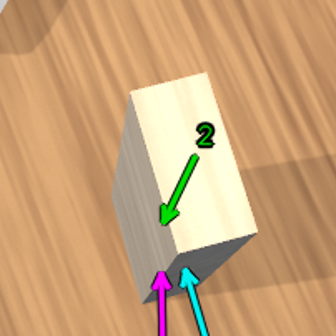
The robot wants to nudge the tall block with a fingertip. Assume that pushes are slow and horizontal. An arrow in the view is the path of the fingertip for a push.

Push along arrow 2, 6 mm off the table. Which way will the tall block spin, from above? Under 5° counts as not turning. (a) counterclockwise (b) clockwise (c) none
a
